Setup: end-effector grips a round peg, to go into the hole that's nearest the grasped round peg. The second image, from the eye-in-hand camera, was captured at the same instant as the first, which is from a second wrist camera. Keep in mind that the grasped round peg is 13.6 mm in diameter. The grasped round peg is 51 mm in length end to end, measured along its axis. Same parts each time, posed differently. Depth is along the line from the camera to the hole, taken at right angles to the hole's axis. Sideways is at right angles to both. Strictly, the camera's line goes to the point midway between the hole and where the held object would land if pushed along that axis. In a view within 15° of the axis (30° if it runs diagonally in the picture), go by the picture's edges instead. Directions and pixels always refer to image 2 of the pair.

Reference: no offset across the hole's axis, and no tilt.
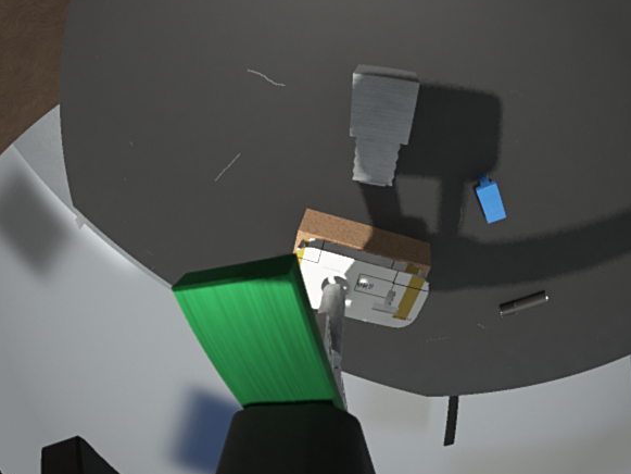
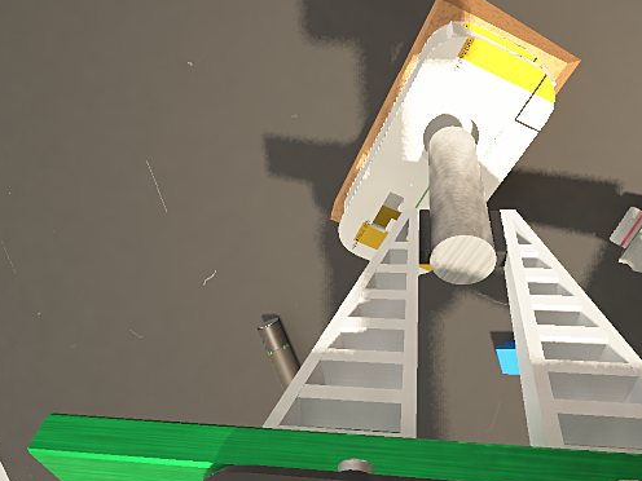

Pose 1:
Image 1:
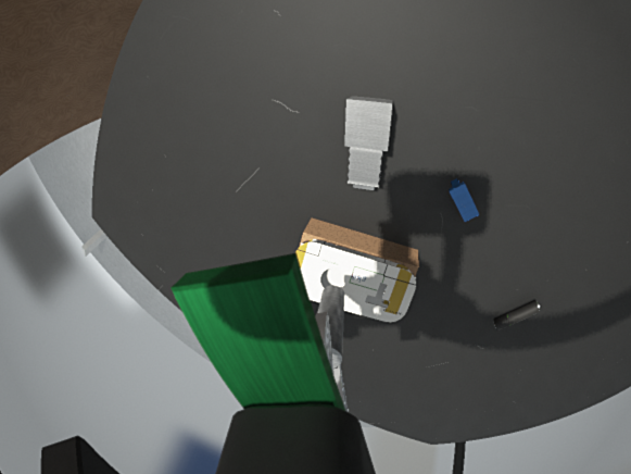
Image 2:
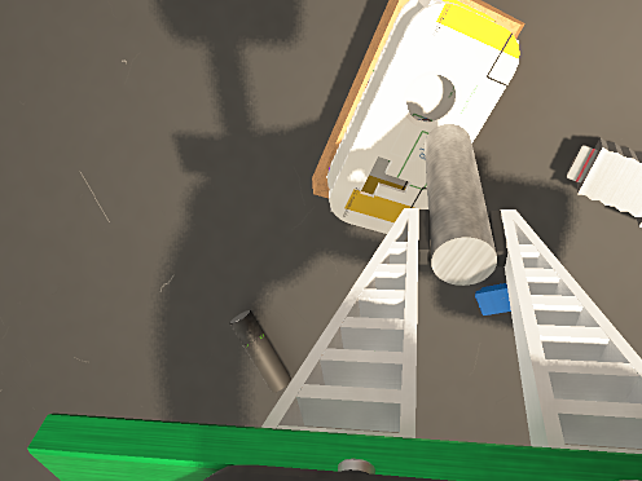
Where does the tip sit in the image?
[447, 144]

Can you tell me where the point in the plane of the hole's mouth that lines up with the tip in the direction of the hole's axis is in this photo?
[427, 109]
